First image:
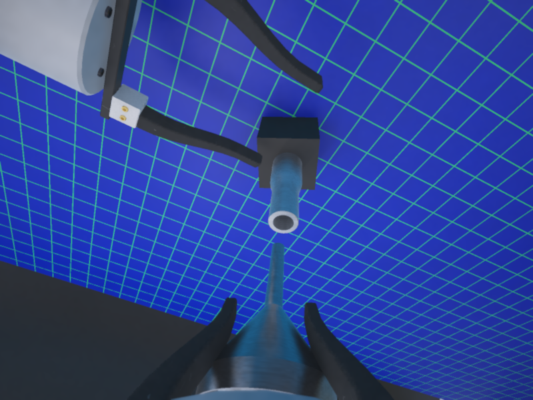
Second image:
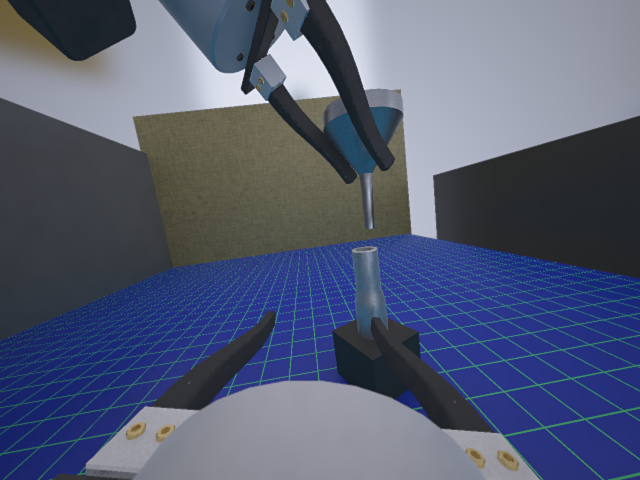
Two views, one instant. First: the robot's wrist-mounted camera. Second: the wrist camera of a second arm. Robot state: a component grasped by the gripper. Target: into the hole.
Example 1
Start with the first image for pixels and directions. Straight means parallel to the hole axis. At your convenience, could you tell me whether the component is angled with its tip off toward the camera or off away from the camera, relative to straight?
Toward

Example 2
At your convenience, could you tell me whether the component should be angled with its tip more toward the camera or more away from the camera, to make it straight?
Away

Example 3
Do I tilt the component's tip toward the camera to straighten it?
No.

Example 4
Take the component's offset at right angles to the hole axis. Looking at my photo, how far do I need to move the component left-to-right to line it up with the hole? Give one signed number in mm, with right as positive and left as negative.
+1.9 mm

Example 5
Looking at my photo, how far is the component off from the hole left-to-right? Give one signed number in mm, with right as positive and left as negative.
-1.9 mm

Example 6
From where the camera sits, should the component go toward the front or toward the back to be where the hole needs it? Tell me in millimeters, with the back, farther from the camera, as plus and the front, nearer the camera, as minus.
-5.8 mm
